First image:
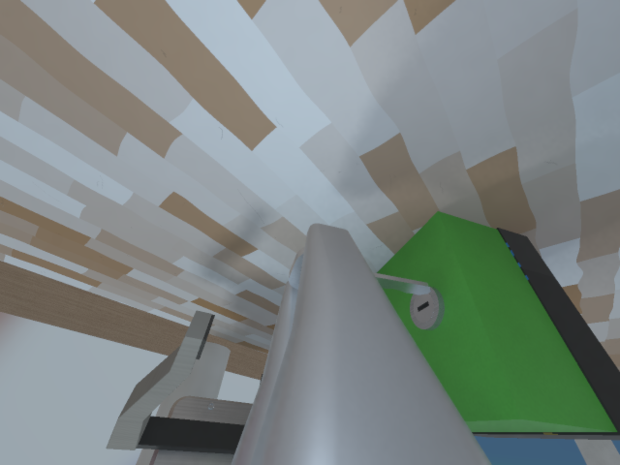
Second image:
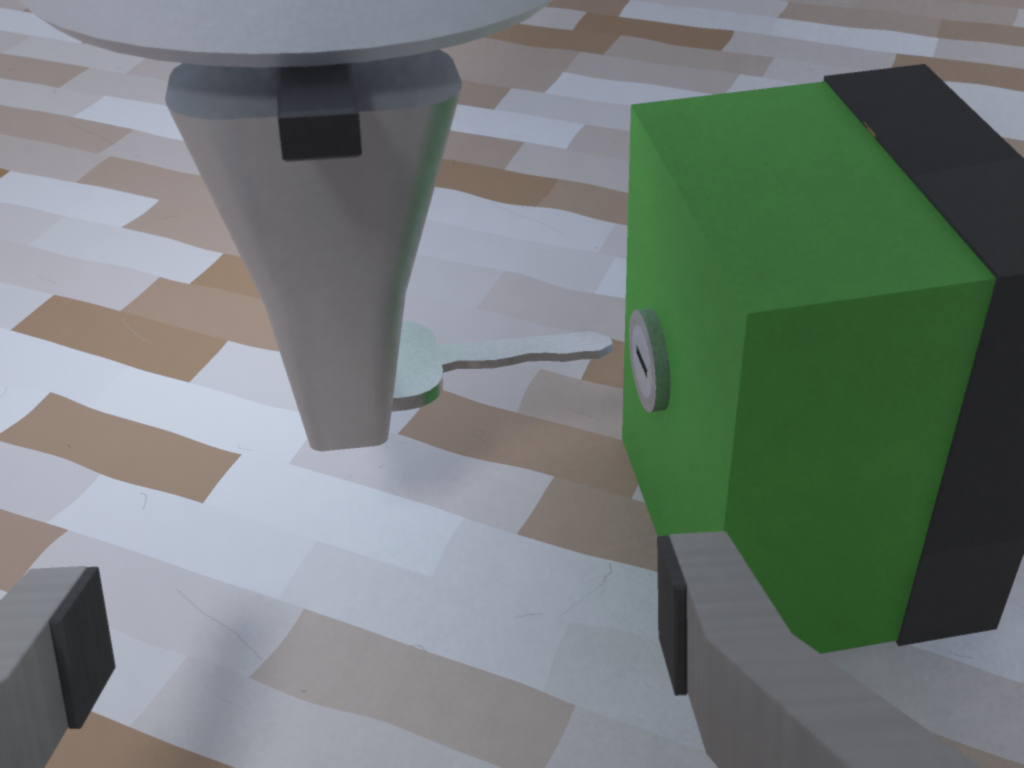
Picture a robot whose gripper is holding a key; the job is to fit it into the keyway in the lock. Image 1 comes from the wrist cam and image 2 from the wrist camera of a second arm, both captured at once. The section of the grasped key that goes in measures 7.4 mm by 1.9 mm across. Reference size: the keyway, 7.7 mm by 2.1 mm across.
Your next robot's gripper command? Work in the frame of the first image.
Swing the key's back end 3° up in the image, pivoting on its leading end. Twist it 5° clockwise, as seen from its back end. Move the key 7.2 mm down in the image and 6.5 mm away from the camera. Then slide it straight in.
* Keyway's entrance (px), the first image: (423, 306)
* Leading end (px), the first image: (428, 290)
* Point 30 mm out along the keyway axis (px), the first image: (360, 292)
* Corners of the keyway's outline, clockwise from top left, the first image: (417, 307), (428, 300), (429, 305), (418, 312)
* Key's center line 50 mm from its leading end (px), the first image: (314, 270)
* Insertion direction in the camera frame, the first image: [0.95, 0.25, 0.18]
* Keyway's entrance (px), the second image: (641, 361)
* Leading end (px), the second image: (611, 344)
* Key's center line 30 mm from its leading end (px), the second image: (453, 358)
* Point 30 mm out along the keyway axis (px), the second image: (479, 384)
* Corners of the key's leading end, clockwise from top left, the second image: (609, 337), (612, 343), (612, 351), (609, 345)
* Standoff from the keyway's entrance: 3.5 mm
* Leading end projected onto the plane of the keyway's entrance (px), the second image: (628, 341)
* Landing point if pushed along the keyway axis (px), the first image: (435, 292)
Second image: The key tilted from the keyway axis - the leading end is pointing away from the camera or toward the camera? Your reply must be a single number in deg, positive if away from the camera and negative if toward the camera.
2
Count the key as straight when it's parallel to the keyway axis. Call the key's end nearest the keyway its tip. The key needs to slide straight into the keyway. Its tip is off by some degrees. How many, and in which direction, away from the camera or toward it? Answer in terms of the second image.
2 degrees, away from the camera.
